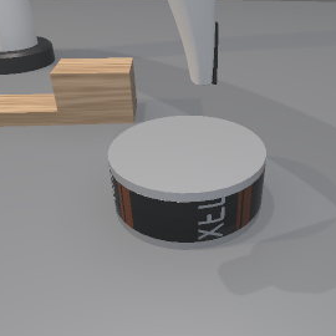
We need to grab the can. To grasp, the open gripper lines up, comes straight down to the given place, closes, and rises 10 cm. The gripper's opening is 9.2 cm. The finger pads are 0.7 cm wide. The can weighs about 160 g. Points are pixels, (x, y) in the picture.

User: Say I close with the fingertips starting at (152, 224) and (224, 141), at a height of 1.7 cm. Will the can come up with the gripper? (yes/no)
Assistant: yes
